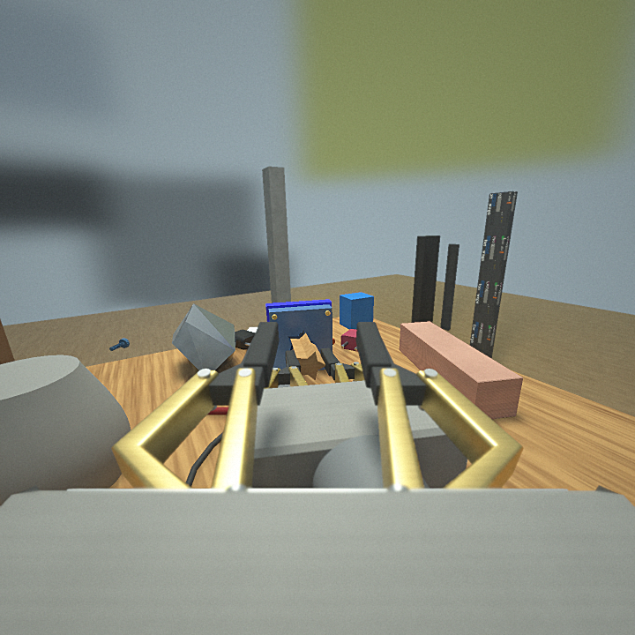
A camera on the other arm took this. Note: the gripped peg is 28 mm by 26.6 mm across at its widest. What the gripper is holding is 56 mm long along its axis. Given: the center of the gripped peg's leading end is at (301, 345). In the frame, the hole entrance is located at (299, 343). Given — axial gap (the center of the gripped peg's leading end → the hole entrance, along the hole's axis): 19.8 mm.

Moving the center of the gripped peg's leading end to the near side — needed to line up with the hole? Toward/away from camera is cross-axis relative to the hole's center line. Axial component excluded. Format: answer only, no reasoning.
No
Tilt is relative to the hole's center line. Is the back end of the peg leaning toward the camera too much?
Yes
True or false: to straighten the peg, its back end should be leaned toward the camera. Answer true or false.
false
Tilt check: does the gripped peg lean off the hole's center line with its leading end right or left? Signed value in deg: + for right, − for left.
-1
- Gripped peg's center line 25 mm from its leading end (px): (305, 354)
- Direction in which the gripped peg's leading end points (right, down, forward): [-0.19, -0.24, 0.95]
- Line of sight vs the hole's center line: 23°
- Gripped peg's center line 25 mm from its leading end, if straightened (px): (304, 355)
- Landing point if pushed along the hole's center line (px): (299, 339)
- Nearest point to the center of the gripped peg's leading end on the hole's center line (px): (302, 350)
